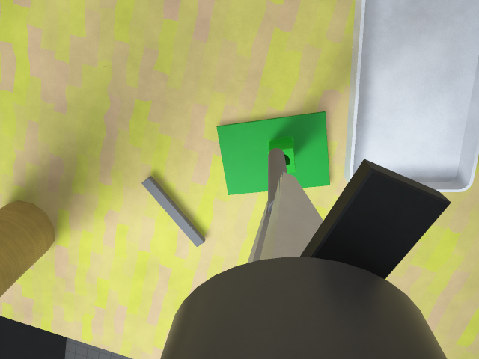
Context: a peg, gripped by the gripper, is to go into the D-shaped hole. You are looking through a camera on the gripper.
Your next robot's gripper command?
Tilt the peg's back end 4° up in the image, pivoting on its tip. Roll it 32° counterclockwise, as seen from its back end. Shift the peg 4.7 mm right and 7.3 mm down in the image. Then push it straight in.
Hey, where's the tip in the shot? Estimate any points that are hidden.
(276, 155)
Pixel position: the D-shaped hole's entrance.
(281, 161)
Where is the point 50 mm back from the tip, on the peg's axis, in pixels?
(278, 181)
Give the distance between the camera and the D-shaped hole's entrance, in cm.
24.2 cm
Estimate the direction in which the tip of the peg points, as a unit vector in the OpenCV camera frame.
[0.10, -0.37, 0.92]
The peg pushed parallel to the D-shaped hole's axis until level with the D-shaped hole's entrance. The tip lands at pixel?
(276, 152)
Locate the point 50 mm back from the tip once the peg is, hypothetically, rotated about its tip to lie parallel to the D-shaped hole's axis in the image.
(275, 176)
